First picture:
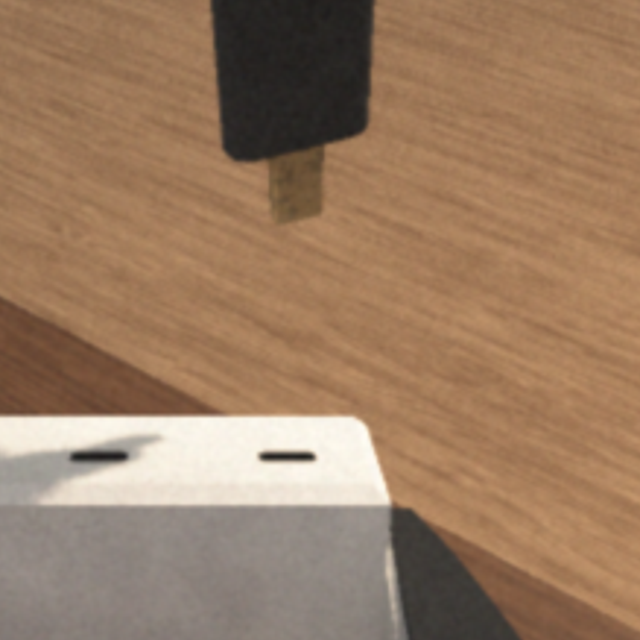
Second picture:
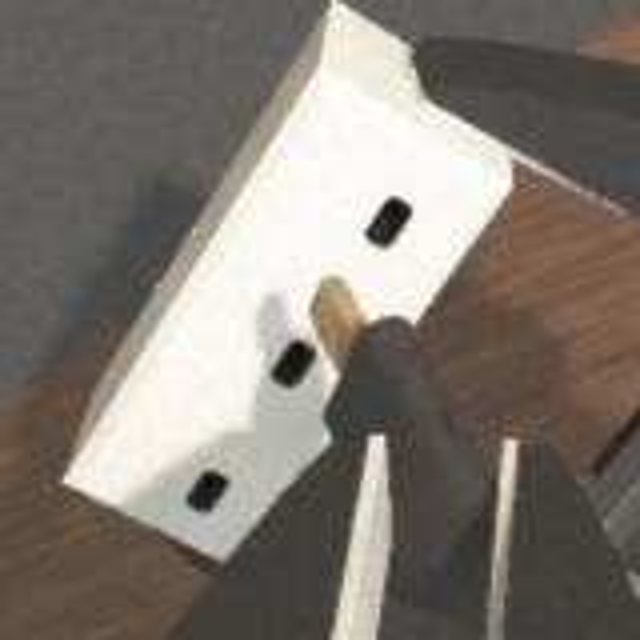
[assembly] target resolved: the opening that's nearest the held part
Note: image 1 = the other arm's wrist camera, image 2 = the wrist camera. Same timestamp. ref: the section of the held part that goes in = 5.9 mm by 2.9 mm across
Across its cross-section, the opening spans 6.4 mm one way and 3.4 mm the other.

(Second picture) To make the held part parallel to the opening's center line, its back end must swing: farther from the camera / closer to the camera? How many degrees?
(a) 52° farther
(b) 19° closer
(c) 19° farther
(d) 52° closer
b
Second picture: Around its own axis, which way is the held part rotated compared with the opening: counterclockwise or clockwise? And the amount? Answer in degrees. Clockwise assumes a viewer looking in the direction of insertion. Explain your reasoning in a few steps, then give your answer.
Across its tip, its midline runs from (312, 295) to (337, 294)
Matched to the opening, that would run from (314, 292) to (336, 297)
So it's rolled about 14° counterclockwise
Final answer: 14° counterclockwise
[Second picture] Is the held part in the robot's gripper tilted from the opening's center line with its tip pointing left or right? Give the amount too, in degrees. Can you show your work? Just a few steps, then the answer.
Tip at (325, 295)
30 mm back along its center line: (443, 519)
If it were straight, that would be at (302, 451)
The difference has a component of 148.8 px right
At about 11.09 px/mm, that's 148.8 / 11.09 = 13.4 mm
Its back end leans asin(13.4 / 30) = 27° that way, so its tip points left
Final answer: 27° left
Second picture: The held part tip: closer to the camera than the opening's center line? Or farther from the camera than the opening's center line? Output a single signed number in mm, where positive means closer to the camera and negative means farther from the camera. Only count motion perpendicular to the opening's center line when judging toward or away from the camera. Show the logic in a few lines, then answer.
The second picture: tip at (325, 295), opening at (388, 223)
The first picture: tip at (296, 212), opening at (287, 456)
Let g be the gap along the axis, d the offset away from the second picture's camera, and s the offset to the right in the second picture
s ≈ -6.0 mm
In the second picture it looks 7.8 mm out along the axis: 0.42 g + 0.91 d + 0.03 s = 7.8
In the first picture it looks 27.8 mm out along the axis: 0.93 g - 0.18 d - 0.32 s = 27.8
Solving: g = 27.1 mm, d = -3.7 mm
Final answer: 3.7
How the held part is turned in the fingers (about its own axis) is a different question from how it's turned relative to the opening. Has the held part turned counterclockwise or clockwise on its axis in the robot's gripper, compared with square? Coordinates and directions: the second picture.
clockwise
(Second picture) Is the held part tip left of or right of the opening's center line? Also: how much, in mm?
6.0 mm left
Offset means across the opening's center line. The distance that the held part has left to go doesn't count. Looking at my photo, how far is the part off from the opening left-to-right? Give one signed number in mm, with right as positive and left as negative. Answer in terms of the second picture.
-6.0 mm
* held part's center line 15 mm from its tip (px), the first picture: (294, 100)
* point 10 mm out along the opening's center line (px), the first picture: (289, 375)
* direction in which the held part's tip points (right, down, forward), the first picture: [0.07, 0.51, 0.86]
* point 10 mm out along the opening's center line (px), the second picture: (385, 260)
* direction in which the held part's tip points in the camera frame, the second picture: [-0.43, -0.77, 0.47]
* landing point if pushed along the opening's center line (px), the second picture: (340, 188)
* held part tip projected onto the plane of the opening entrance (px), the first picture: (289, 436)
